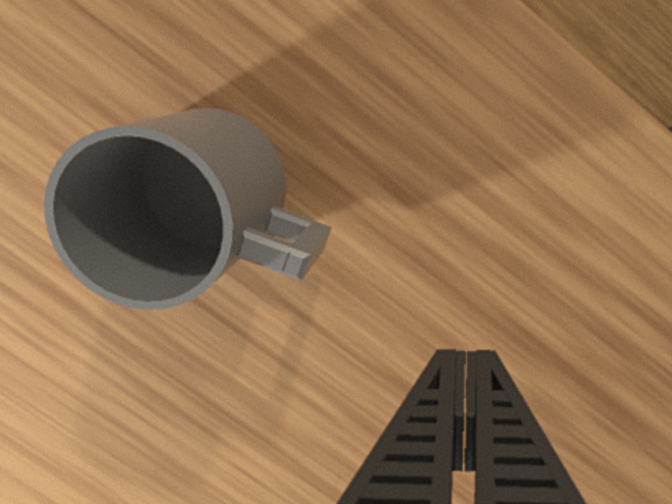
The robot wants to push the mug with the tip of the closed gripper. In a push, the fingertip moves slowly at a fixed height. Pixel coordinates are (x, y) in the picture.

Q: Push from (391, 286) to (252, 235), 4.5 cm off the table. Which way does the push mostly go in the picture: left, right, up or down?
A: left

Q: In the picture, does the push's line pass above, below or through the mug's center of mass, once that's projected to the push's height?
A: Through it

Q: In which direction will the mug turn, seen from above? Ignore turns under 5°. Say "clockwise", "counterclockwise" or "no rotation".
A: no rotation
